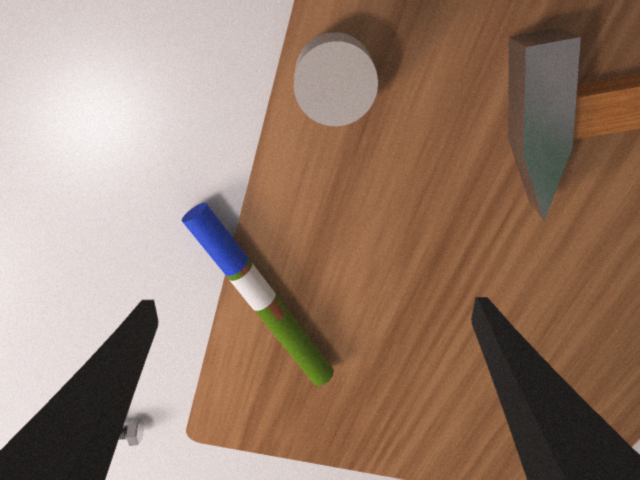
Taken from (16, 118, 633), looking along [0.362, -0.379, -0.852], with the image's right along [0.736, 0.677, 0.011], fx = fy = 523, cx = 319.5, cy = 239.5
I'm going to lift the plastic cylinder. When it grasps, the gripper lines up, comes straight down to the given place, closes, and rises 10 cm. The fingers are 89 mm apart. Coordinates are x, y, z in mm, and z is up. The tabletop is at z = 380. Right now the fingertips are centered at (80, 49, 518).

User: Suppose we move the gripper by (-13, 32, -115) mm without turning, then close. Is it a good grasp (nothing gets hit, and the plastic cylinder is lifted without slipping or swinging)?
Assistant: No.

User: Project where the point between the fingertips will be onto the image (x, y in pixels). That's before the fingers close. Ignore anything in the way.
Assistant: (341, 84)
